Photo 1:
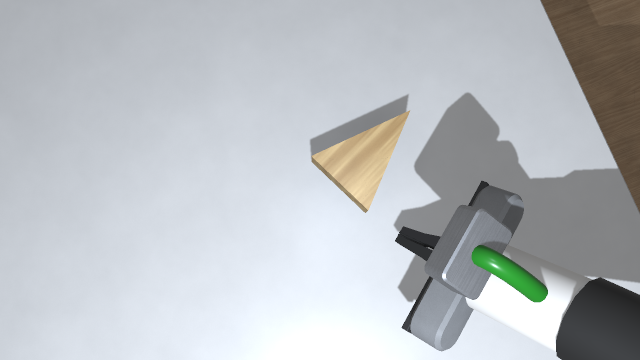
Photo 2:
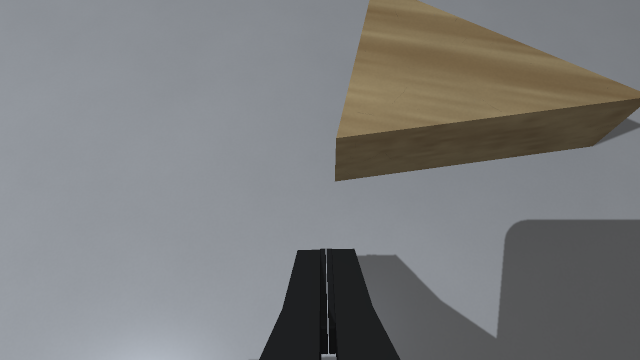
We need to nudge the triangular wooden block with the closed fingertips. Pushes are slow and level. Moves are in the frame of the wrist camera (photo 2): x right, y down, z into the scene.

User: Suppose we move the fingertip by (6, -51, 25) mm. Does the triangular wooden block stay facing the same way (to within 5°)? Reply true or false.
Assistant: false

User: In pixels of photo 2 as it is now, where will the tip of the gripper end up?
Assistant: (344, 87)

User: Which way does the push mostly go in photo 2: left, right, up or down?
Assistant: up

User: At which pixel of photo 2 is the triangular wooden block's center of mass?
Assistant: (438, 94)
